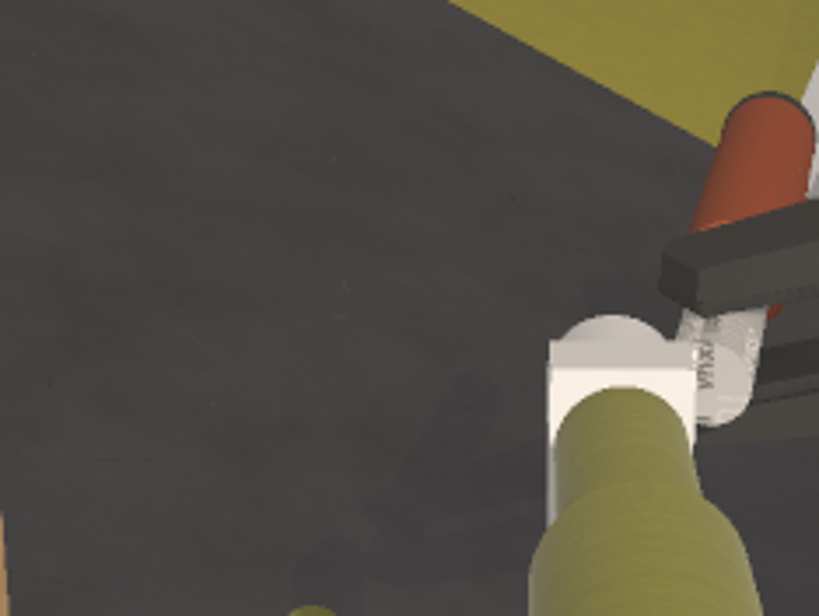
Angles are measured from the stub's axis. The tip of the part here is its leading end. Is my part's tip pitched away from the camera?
Yes.

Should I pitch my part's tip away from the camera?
No.

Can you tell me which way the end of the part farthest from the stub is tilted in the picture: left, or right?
Right

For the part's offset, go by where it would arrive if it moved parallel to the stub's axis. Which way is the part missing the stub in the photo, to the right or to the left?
It's missing it to the left.

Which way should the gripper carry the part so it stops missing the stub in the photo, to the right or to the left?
It should carry it to the right.

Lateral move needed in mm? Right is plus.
10.0 mm
